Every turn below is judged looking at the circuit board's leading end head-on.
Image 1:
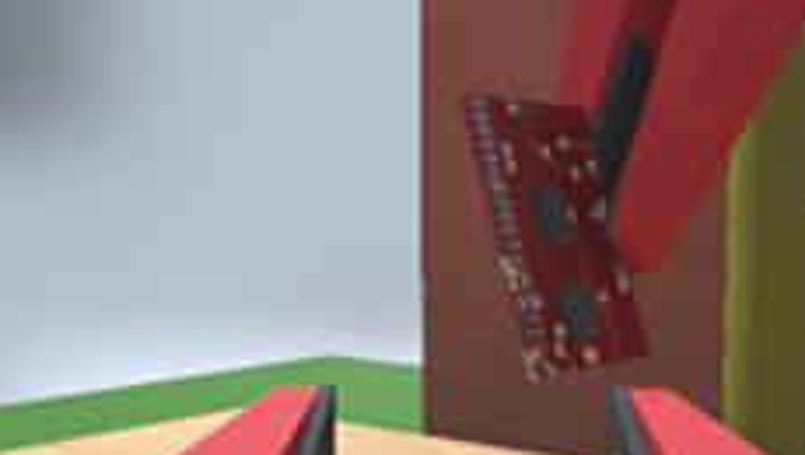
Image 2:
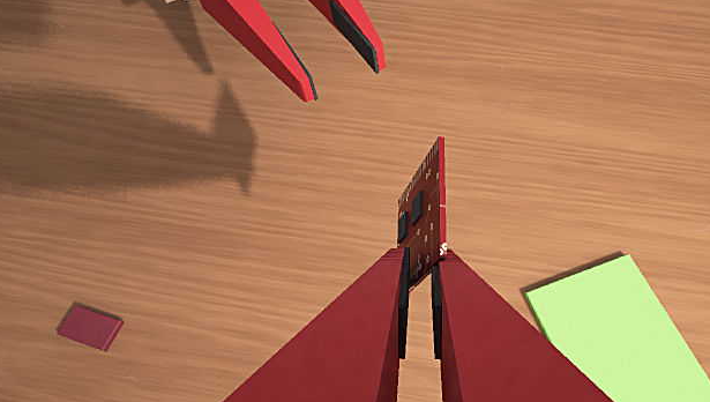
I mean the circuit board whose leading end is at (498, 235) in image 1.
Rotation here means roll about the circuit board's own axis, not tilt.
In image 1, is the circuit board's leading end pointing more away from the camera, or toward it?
toward
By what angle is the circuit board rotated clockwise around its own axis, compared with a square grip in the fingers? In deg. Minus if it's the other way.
-18.2
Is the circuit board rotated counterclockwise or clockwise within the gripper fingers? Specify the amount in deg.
18.2° counterclockwise
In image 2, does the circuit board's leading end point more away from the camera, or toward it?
away
